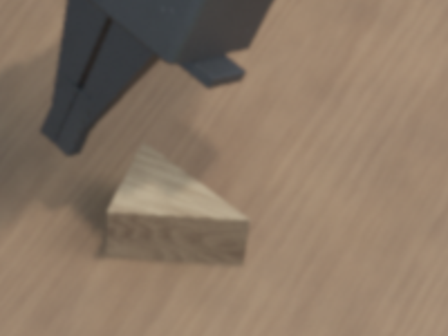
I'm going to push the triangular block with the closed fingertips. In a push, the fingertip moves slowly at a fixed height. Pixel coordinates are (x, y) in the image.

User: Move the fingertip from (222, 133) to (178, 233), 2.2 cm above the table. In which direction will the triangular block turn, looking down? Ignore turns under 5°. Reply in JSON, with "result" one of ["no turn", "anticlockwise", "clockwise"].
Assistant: {"result": "clockwise"}
